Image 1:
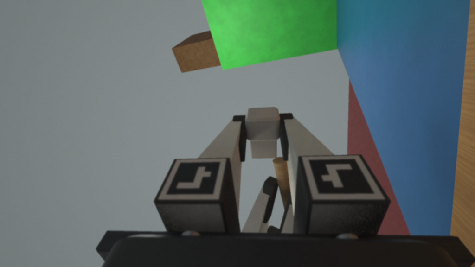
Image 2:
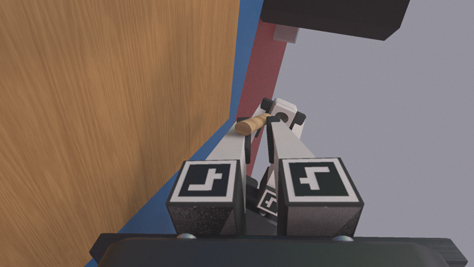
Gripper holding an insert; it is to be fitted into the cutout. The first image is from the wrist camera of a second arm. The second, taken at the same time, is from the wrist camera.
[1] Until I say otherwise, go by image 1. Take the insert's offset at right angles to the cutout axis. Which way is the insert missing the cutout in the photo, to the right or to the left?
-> It's missing it to the right.
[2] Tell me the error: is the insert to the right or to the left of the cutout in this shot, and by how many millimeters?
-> To the right, 8.4 millimeters
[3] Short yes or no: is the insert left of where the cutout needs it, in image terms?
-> No
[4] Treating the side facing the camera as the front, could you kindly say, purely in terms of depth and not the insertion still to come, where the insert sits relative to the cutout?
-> In front of it
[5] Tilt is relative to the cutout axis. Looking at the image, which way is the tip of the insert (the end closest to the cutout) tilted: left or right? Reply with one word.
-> left
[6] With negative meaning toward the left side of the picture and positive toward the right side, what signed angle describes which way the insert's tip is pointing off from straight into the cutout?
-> -9.6°
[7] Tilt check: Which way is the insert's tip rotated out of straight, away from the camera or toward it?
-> The tip is rotated 3.7° toward the camera.
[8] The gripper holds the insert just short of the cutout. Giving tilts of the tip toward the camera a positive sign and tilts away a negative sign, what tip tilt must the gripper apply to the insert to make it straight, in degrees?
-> -3.7°
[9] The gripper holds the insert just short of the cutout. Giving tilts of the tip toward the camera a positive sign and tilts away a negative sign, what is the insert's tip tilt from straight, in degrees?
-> +3.7°
